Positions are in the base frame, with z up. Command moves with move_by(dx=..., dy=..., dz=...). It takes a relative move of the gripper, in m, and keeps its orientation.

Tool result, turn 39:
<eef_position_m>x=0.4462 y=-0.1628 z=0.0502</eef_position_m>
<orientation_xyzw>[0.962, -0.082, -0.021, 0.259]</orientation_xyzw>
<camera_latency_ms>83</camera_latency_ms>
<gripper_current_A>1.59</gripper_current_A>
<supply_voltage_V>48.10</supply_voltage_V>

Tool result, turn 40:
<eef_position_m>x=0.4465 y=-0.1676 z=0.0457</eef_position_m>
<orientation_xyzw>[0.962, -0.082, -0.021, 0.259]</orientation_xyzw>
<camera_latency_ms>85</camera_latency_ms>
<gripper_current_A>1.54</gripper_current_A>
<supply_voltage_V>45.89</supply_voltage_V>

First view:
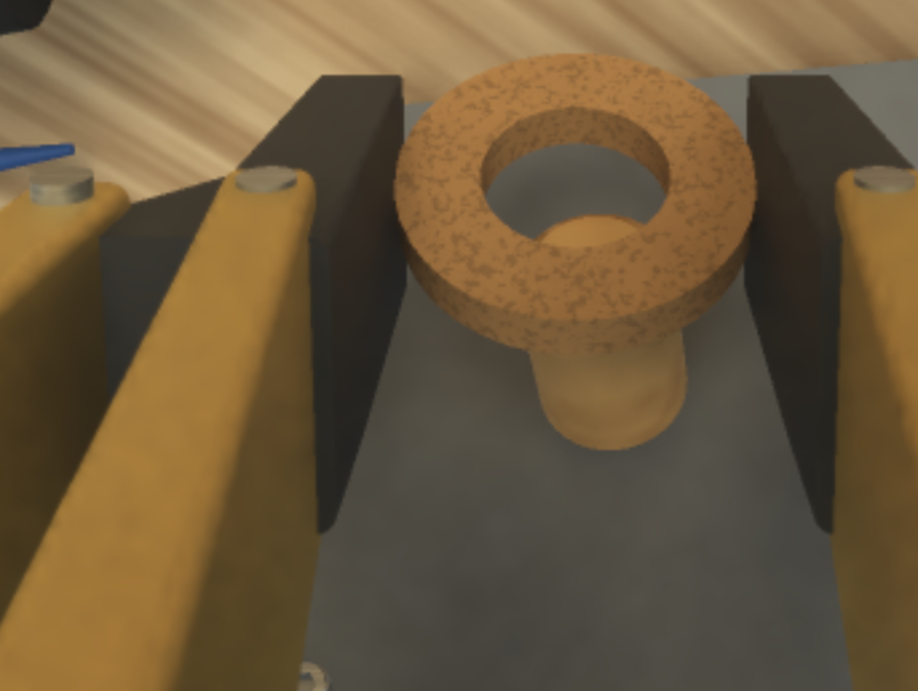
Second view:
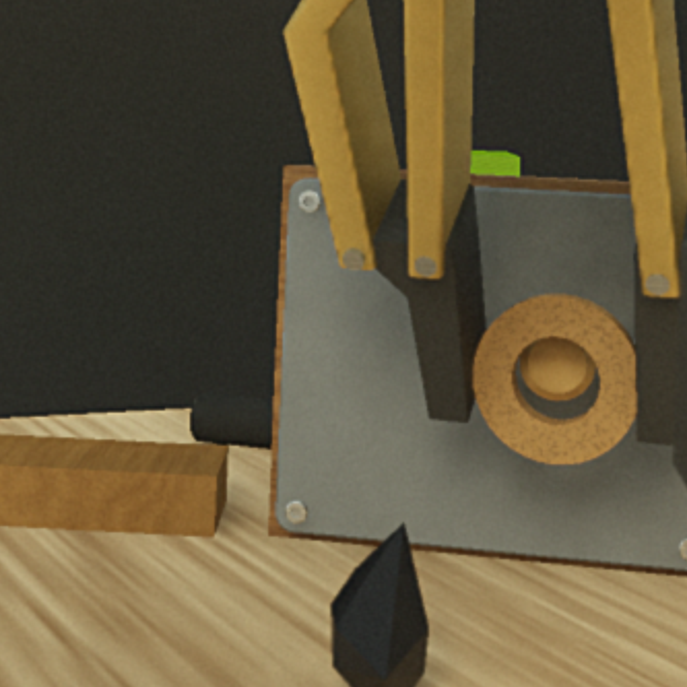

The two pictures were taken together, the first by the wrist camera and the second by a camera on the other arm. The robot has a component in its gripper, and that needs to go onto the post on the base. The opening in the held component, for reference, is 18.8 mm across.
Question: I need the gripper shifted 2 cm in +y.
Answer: move_by(dx=0.0000, dy=0.0200, dz=0.0000)
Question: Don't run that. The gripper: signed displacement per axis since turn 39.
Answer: x=0.0003 y=-0.0048 z=-0.0045
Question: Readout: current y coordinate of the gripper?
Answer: -0.1676
